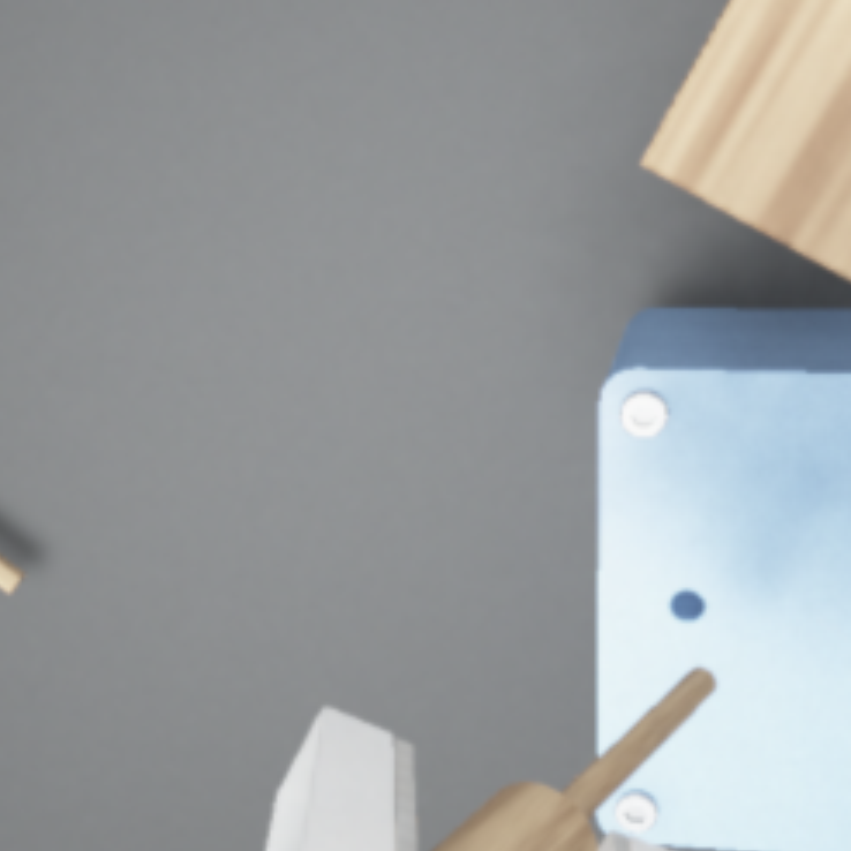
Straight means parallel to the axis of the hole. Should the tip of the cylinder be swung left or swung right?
It should be swung left.

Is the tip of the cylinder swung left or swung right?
It's swung right.

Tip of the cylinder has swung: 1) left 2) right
2

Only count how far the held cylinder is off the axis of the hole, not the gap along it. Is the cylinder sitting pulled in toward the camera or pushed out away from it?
Pushed out away from the camera, 1.2 mm.

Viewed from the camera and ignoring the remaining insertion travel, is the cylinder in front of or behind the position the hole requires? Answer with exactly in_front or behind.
behind

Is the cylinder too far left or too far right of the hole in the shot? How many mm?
Right, 3.0 mm
